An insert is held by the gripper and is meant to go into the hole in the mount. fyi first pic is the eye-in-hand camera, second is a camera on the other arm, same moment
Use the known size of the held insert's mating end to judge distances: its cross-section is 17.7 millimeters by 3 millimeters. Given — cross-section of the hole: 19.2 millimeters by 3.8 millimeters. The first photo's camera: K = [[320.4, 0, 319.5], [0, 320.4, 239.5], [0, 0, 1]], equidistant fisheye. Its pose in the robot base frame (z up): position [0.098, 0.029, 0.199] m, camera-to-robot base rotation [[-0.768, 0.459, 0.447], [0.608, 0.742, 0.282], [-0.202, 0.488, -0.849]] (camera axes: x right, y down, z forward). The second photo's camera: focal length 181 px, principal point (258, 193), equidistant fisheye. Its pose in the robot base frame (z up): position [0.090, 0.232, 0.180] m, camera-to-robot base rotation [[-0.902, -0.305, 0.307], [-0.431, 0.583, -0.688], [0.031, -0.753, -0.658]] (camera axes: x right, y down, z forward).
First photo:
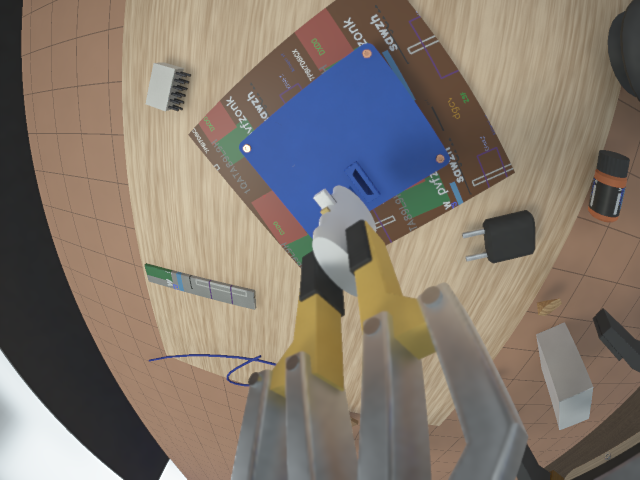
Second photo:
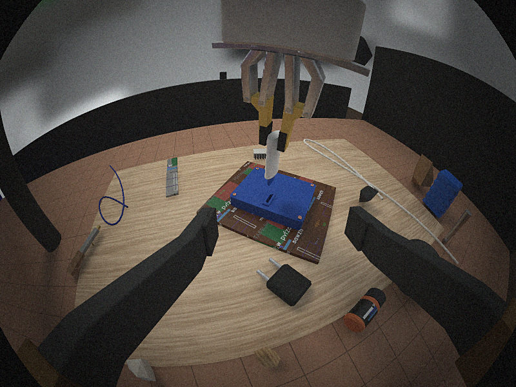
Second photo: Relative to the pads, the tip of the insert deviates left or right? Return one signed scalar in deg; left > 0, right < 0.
-6

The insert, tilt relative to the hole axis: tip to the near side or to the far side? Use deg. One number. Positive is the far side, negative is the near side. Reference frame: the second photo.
0

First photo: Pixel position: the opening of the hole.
(362, 183)

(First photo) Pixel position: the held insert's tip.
(357, 200)

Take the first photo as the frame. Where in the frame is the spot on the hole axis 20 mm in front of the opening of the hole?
(359, 195)

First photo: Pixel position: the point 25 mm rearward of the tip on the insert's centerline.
(352, 222)

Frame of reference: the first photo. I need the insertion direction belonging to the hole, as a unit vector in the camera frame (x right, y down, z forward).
[0.20, -0.49, 0.85]

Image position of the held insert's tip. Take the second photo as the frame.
(270, 182)

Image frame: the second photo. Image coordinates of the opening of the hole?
(269, 198)

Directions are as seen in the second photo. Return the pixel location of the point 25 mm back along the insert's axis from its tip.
(272, 164)

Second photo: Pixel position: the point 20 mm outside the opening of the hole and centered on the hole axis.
(270, 185)

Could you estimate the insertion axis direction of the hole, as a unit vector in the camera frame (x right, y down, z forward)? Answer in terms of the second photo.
[-0.03, 0.75, 0.66]

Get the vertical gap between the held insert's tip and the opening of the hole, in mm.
26.0 mm

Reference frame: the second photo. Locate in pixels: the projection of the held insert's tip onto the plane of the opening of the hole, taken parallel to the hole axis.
(269, 198)

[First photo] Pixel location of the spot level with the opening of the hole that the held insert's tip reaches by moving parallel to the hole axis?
(362, 183)

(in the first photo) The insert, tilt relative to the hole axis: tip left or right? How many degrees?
0°

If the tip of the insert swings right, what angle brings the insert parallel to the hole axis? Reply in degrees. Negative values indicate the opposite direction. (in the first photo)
0
